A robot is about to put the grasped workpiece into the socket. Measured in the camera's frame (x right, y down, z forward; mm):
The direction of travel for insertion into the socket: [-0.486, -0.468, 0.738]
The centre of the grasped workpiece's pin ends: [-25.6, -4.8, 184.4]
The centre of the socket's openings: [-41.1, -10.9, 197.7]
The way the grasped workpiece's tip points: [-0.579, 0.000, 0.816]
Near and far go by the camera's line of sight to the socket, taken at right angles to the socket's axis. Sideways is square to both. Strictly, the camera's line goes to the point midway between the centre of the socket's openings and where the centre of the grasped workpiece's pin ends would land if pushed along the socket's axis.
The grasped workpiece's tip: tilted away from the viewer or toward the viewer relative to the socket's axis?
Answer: away

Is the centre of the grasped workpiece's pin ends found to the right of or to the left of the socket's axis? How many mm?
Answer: right, 6.7 mm

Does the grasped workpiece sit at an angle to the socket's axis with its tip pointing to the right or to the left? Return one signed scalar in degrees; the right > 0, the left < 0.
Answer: -21
